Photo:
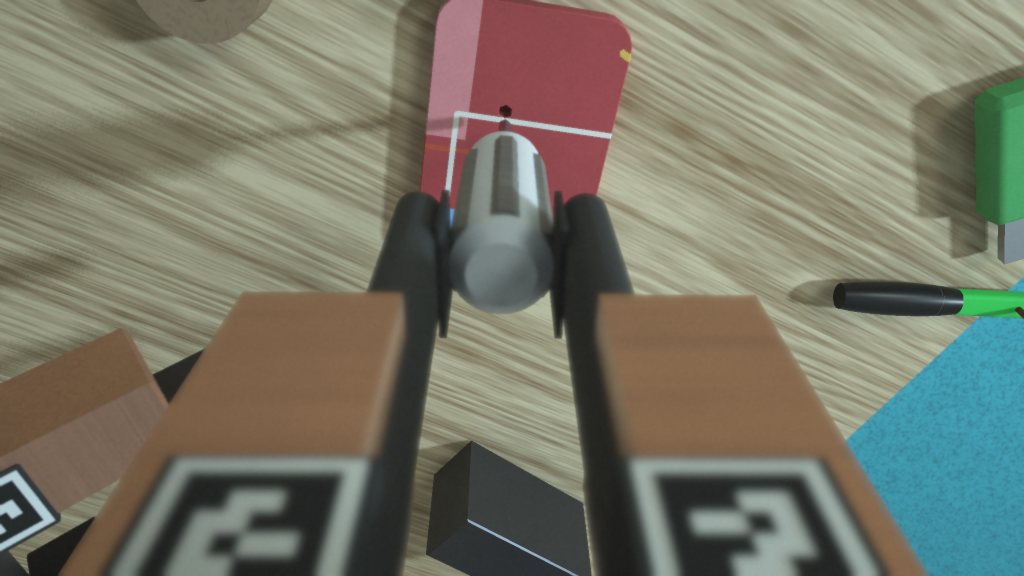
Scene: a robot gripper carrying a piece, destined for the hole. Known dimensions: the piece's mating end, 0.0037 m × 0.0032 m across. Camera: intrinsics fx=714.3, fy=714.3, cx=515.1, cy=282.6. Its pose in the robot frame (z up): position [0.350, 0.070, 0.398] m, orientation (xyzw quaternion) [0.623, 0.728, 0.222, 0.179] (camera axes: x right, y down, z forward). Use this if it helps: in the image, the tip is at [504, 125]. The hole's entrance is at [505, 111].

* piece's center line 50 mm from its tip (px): [503, 180]
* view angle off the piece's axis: 14.5 deg
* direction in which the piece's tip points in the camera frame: [-0.01, -0.45, 0.89]
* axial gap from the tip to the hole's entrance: 8.2 mm
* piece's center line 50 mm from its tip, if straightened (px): [505, 202]
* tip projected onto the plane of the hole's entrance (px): [504, 115]
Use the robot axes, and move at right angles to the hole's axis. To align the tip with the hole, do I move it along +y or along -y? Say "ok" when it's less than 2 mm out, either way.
ok
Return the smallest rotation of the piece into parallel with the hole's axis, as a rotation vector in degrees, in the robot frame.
[-1, 6, 0]
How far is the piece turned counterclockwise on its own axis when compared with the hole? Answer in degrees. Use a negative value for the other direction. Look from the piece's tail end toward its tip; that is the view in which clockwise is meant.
-3.1
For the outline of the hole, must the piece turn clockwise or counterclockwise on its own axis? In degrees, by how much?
counterclockwise, 3.1 deg
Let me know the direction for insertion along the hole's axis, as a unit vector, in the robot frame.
[0.00, 0.00, -1.00]
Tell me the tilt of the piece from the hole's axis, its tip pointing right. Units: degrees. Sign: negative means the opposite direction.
+0.5
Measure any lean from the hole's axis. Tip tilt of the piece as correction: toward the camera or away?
As correction, the tip should be tilted 6.1° toward the camera.
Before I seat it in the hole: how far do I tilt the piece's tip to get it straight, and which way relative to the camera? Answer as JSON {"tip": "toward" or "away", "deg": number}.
{"tip": "toward", "deg": 6.1}
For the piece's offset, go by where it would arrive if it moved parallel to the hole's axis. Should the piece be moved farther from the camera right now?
No
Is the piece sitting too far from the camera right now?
Yes
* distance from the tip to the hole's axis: 1.1 mm
